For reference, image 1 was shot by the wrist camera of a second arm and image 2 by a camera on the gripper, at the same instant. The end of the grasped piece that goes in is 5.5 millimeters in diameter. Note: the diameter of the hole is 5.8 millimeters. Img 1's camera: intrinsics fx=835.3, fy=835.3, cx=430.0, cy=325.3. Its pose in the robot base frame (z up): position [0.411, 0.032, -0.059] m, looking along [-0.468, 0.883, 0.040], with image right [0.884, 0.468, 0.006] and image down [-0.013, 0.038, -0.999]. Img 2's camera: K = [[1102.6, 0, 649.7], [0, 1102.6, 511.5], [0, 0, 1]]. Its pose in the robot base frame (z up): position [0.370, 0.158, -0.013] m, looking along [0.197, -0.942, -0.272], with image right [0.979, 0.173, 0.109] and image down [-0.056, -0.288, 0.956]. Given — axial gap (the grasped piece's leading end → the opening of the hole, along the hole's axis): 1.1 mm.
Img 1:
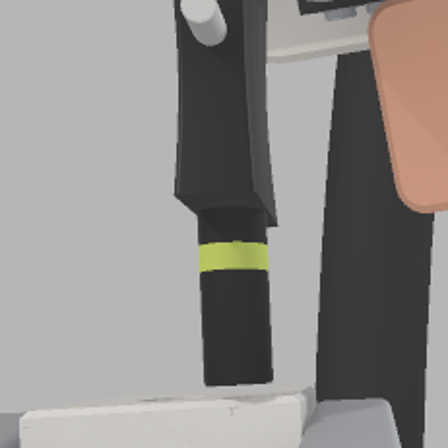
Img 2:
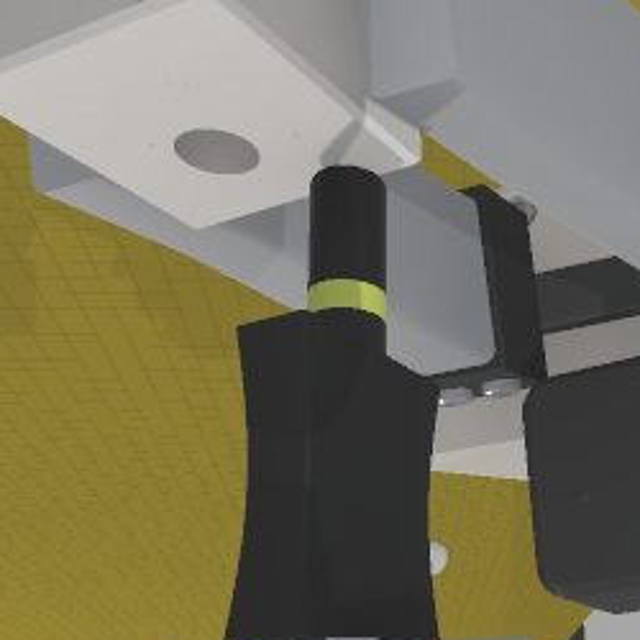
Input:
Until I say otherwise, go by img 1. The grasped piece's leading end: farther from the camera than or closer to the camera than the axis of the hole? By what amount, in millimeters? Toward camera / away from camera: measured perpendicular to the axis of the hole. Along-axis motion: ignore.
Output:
Closer, 7 mm
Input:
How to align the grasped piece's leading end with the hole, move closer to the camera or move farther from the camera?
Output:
Farther
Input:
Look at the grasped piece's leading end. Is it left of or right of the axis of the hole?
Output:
Right
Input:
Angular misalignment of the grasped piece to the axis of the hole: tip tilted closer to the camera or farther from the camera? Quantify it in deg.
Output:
0°
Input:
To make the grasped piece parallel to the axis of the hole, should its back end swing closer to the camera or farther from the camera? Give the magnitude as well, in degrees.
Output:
0°
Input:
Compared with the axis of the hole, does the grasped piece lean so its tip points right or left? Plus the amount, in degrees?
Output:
0°
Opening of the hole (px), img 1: [173, 398]
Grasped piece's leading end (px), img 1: [239, 384]
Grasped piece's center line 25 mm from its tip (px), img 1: [226, 78]
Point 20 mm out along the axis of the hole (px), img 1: [162, 171]
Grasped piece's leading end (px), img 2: [349, 184]
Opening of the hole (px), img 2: [217, 152]
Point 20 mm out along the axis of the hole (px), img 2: [204, 418]
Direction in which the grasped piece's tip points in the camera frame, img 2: [-0.06, -0.97, 0.25]
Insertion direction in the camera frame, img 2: [-0.05, -0.97, 0.25]
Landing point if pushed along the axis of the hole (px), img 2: [349, 171]
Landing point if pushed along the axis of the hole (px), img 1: [239, 397]
